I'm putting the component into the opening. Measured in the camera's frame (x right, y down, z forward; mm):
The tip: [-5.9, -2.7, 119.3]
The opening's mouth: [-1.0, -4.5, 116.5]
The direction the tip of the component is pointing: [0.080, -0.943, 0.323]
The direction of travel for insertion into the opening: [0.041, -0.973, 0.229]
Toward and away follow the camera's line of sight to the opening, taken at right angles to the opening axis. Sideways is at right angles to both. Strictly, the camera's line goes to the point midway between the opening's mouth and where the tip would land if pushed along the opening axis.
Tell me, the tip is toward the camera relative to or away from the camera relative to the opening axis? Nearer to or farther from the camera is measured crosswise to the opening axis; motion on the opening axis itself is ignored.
away
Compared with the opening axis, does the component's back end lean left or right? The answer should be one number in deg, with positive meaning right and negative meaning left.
-2
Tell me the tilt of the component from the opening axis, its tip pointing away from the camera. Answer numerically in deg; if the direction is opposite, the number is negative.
6
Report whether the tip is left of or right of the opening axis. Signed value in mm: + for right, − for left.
-4.7
